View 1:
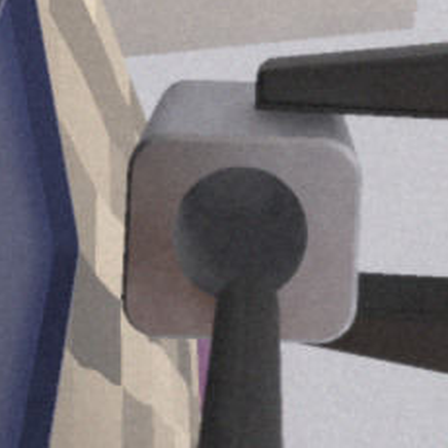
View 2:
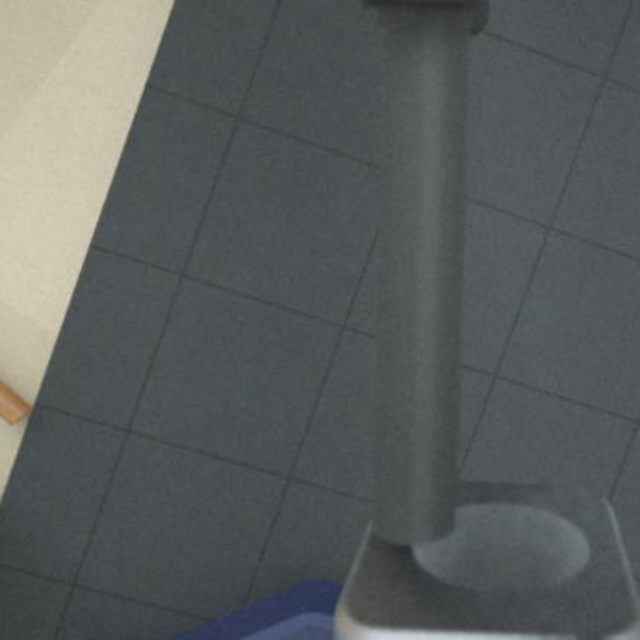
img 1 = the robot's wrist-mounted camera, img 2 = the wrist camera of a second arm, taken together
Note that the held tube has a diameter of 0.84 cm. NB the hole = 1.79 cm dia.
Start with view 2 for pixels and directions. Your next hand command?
Move the held tube 9 mm to the right. Then push it straight in.
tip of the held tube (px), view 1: (247,309)
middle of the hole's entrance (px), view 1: (240,234)
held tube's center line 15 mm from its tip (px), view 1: (244,367)
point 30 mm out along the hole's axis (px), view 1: (231,340)
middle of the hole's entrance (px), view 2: (500,543)
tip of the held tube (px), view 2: (413,523)
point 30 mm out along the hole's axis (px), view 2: (510,249)
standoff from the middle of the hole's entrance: 2 mm
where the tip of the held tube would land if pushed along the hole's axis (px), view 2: (413,547)
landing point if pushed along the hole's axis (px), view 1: (247,301)

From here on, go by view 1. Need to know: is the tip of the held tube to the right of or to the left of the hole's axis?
right

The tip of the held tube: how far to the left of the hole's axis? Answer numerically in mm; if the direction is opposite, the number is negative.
-2
